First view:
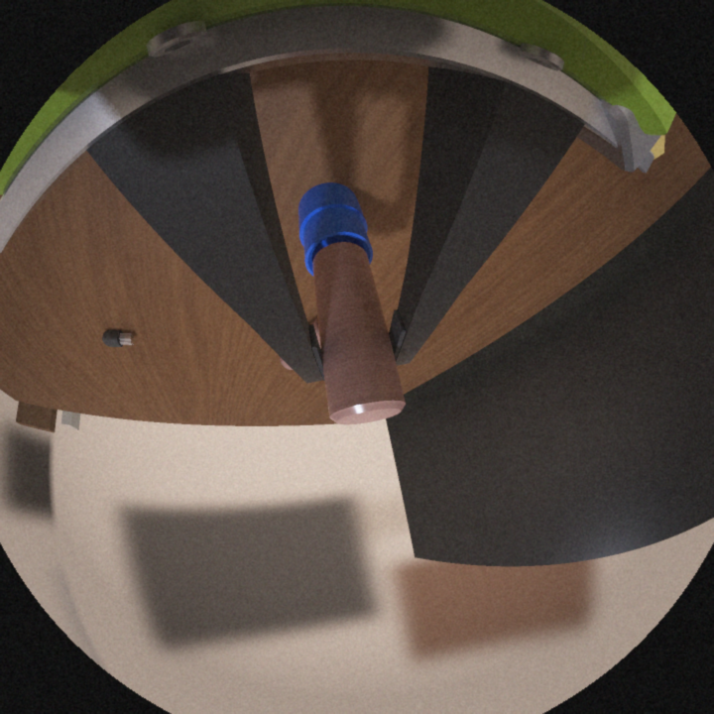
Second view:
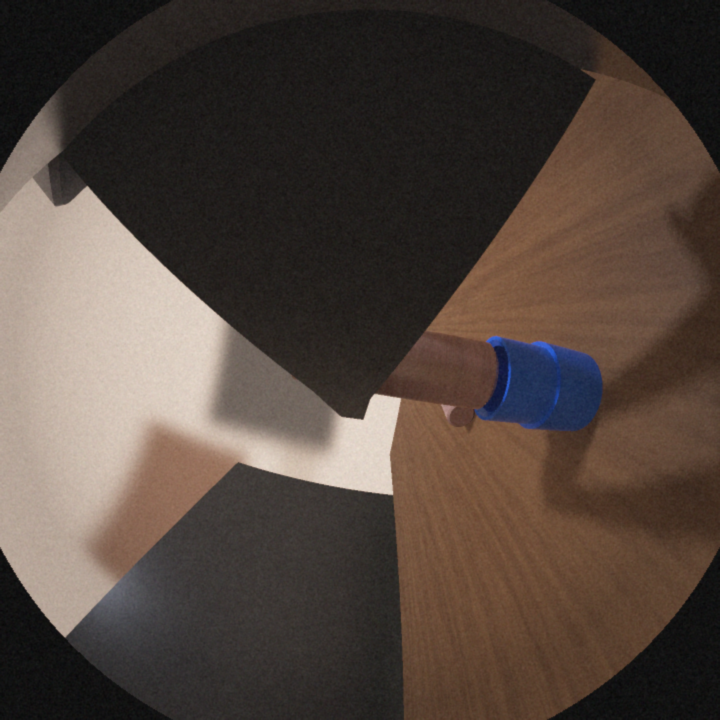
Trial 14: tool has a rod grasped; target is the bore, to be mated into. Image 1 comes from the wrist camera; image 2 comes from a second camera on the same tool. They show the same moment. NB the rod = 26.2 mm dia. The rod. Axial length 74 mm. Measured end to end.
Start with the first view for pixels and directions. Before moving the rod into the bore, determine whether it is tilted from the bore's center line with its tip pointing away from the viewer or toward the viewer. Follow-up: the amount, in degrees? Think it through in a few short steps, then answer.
Tip at [339, 260]
50 mm back along its center line: [357, 354]
If it were straight, that would be at [359, 353]
The difference has a component of 1.0 px away from the viewer
At about 1.17 px/mm, that's 1.0 / 1.17 = 0.9 mm
Its tail end leans asin(0.9 / 50) = 1° that way, so its tip points toward the viewer
Answer: 1° toward
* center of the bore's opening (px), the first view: [339, 259]
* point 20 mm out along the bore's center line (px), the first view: [345, 289]
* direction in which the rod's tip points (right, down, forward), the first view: [-0.16, -0.90, 0.41]
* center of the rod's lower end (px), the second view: [485, 376]
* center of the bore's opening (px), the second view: [488, 377]
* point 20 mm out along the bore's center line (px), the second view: [442, 370]
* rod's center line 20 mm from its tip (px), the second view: [437, 368]
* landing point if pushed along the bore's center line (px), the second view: [490, 377]
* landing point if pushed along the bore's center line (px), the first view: [339, 257]
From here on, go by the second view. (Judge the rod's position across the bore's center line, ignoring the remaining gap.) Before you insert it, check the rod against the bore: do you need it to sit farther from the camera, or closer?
Farther
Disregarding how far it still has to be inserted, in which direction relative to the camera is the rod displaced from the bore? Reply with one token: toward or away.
toward
